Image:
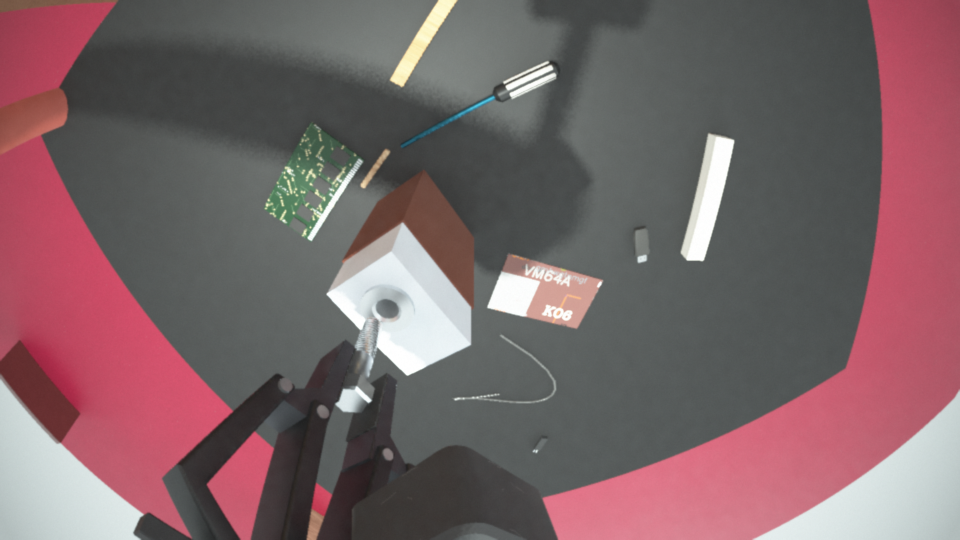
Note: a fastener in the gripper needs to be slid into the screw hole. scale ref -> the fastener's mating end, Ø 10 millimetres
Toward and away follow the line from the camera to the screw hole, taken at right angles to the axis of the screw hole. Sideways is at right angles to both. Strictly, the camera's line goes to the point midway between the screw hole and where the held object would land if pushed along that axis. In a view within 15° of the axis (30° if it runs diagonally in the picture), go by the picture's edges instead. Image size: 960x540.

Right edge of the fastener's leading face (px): (383, 327)
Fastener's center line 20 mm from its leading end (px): (364, 352)
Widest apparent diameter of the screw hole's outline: 24 px
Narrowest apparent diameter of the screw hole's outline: 19 px
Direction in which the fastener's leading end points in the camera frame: [-0.01, -0.50, 0.87]
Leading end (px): (373, 324)
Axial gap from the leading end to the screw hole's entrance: 1.7 mm
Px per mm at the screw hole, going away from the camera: 1.7
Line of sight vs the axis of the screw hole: 38.2°
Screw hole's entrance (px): (386, 310)
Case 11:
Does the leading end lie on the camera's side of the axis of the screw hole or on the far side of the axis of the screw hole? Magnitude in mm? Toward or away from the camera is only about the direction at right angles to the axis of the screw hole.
9.3 mm to the far side
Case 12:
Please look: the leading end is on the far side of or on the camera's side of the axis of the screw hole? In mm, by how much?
9.3 mm to the far side
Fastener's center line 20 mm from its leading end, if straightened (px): (364, 352)
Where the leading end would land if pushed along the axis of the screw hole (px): (374, 322)
